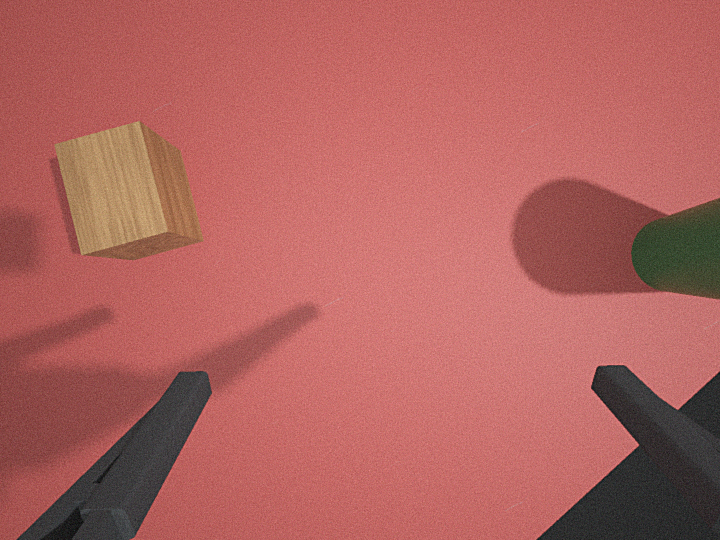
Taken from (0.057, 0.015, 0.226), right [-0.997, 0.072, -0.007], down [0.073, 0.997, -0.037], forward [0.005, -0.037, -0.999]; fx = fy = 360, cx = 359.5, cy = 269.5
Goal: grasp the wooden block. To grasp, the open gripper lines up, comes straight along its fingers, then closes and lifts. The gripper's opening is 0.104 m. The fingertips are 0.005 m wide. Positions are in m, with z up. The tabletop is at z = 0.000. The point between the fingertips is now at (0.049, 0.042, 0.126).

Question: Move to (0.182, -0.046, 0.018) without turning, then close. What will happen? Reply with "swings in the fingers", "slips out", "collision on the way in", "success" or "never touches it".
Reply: success

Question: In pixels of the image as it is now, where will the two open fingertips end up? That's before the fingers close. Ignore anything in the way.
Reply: (52, 196) and (229, 192)

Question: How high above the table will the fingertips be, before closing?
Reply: 0.018 m

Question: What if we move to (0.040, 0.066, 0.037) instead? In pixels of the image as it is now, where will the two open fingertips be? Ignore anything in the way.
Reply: (302, 381) and (503, 378)

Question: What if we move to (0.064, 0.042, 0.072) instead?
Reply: (228, 349) and (473, 346)

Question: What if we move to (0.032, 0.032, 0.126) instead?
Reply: (267, 341) and (648, 336)

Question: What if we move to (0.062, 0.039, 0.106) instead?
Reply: (195, 361) and (511, 356)

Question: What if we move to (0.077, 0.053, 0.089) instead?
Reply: (177, 391) and (454, 387)

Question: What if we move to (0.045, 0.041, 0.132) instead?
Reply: (215, 382) and (618, 376)

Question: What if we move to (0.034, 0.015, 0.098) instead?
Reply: (280, 281) and (576, 276)

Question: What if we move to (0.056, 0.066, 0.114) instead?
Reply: (207, 451) and (548, 446)
